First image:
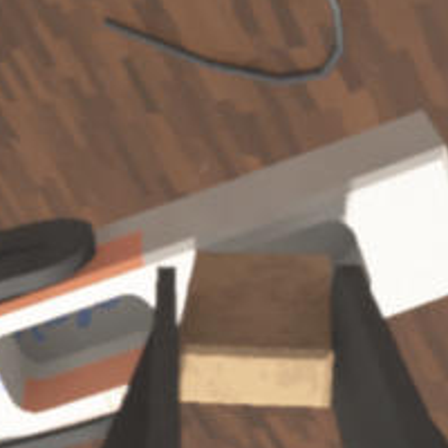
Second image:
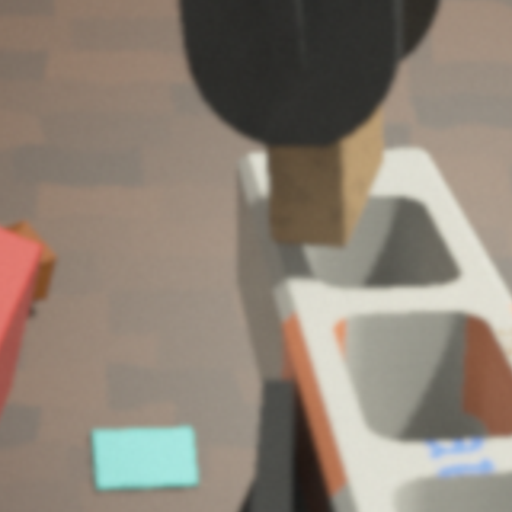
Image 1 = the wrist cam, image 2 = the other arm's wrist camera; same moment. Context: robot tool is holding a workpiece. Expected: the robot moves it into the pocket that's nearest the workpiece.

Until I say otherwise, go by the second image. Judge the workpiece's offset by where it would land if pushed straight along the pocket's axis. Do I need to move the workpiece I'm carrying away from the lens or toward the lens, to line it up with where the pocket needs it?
I need to move it away from the lens.
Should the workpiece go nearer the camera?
No
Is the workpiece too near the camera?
Yes
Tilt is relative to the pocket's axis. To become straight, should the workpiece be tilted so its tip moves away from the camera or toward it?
It should be tilted so its tip moves toward the camera.
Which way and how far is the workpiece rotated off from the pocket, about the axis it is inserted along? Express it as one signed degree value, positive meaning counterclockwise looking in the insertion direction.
-20.7°
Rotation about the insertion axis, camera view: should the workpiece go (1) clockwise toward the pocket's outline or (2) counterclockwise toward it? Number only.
2
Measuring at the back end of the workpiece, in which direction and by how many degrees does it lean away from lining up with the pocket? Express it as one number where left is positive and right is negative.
+3.1°
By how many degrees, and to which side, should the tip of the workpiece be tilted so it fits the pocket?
3.1° to the left
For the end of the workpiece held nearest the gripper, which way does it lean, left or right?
left
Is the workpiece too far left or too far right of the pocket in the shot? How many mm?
Left, 5 mm
